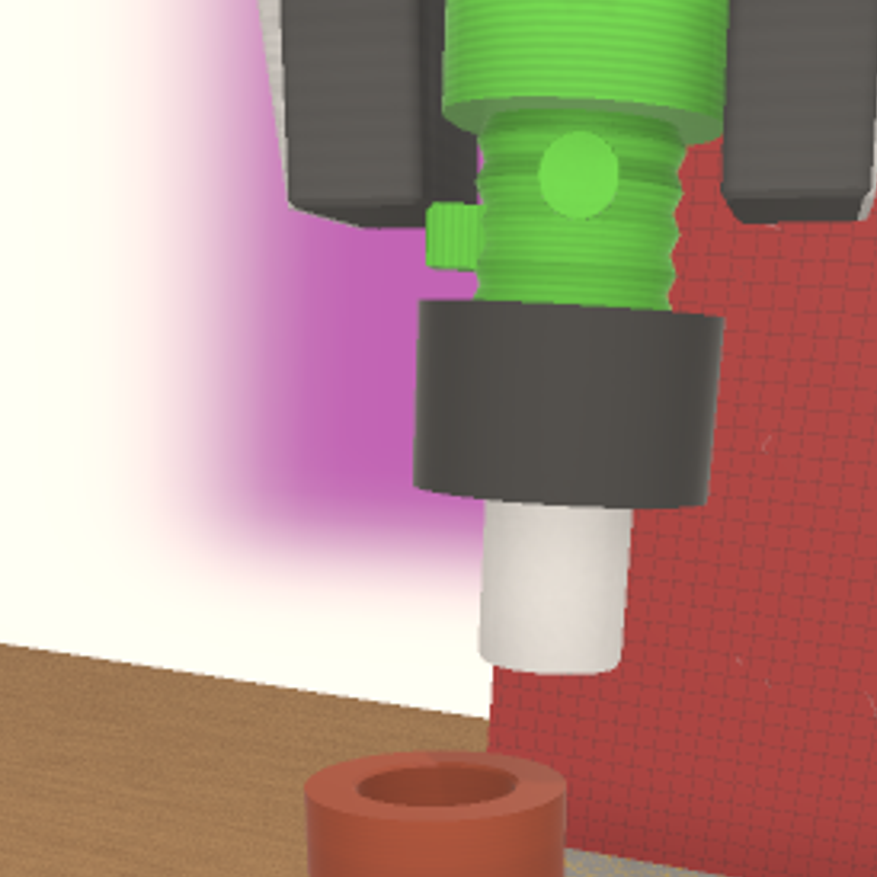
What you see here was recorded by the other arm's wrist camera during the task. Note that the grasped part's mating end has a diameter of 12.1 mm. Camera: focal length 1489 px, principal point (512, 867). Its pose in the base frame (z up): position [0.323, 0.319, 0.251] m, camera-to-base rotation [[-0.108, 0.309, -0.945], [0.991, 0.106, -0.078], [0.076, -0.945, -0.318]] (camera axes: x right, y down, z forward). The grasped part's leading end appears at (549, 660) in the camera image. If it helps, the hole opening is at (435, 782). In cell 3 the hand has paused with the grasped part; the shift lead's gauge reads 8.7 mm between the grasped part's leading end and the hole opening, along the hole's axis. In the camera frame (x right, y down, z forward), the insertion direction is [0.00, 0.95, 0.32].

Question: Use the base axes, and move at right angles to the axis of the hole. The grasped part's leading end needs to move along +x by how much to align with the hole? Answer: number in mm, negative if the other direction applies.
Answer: 8.2

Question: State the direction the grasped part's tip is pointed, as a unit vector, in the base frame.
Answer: [-0.01, 0.02, -1.00]

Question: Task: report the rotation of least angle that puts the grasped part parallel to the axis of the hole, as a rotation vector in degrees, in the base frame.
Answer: [3, 0, 0]
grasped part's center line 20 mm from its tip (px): (564, 414)

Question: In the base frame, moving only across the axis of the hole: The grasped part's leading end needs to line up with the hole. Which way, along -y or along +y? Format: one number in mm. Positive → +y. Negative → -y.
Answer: -8.5
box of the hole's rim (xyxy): [355, 762, 514, 805]
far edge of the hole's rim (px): (438, 762)

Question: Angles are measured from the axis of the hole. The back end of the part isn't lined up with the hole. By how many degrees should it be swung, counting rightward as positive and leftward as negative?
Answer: -3°

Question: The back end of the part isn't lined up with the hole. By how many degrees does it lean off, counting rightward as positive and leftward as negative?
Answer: +3°
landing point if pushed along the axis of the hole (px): (548, 760)

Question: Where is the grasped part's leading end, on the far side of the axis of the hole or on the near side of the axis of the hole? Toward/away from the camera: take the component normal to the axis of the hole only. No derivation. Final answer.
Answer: far side

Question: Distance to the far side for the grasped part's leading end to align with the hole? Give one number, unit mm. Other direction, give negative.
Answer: -7.1

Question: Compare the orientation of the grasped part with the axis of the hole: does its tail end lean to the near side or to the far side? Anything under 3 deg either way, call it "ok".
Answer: ok
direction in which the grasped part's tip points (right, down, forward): [-0.06, 0.94, 0.32]

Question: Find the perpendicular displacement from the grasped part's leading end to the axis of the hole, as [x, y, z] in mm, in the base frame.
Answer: [8.2, -8.5, -0.8]
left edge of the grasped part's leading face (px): (481, 656)
